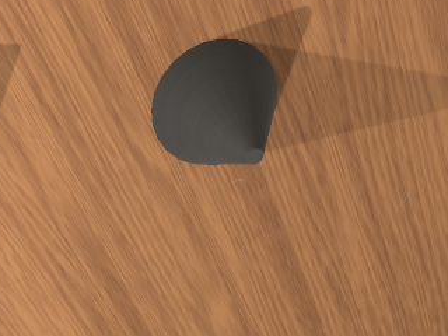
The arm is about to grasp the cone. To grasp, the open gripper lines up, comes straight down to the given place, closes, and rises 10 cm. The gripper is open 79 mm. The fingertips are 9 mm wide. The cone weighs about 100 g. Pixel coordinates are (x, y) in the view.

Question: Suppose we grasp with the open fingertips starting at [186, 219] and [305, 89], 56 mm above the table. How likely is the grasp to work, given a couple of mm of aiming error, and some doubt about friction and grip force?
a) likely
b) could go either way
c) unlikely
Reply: b
